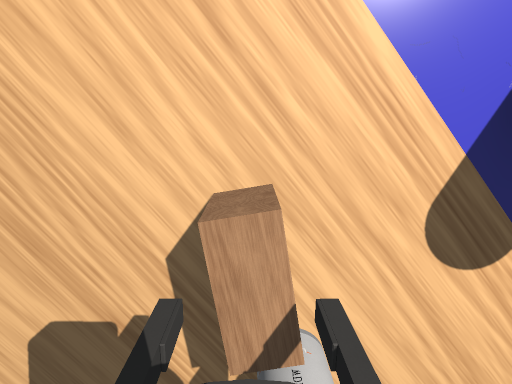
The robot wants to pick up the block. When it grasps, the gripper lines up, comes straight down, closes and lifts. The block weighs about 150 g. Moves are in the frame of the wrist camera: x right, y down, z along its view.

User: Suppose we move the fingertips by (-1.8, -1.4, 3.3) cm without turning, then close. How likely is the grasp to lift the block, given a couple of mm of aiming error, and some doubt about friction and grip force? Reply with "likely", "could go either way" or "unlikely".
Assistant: unlikely

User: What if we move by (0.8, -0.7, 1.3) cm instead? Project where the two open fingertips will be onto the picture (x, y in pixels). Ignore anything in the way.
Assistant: (204, 286) and (325, 286)

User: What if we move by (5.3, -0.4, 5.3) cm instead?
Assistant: (285, 271) and (381, 271)
